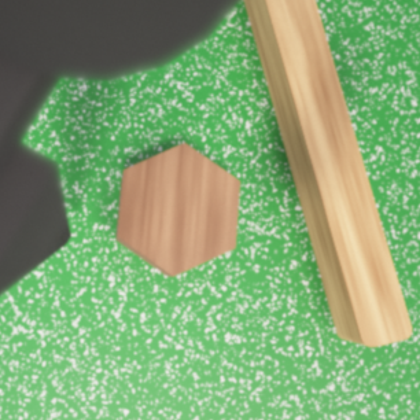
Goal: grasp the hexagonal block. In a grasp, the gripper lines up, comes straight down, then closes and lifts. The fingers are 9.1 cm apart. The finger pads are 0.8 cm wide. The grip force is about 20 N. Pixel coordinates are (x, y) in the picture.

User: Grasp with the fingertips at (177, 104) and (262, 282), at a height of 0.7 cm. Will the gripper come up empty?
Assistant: Yes.
